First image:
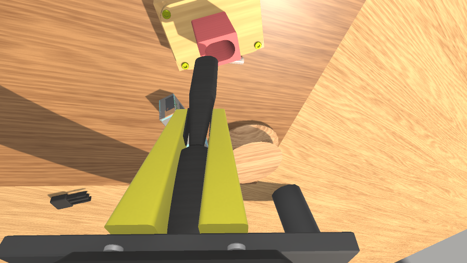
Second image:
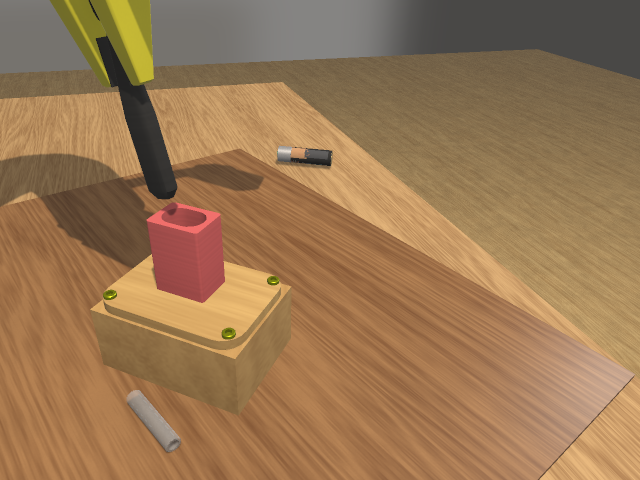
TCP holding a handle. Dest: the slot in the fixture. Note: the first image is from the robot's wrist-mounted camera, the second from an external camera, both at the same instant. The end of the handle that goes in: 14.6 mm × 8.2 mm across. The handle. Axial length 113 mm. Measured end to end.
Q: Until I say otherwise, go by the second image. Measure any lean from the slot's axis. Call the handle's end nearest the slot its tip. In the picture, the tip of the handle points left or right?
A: right
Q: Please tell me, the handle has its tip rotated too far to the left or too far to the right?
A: Too far to the right.
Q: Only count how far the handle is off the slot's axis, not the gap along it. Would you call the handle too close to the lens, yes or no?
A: No
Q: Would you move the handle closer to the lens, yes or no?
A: Yes
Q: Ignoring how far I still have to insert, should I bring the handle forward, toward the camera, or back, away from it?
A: I should bring it forward.
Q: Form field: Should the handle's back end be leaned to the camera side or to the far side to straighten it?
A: The back end should be leaned 8° to the camera side.
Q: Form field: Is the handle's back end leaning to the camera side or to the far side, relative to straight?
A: The back end leans 8° to the far side.
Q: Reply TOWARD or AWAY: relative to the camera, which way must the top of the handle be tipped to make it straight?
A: TOWARD
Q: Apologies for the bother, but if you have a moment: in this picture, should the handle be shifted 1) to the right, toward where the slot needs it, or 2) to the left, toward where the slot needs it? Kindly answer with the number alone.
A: 1
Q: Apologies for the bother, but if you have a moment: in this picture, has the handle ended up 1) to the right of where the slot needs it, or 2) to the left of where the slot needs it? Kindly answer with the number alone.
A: 2
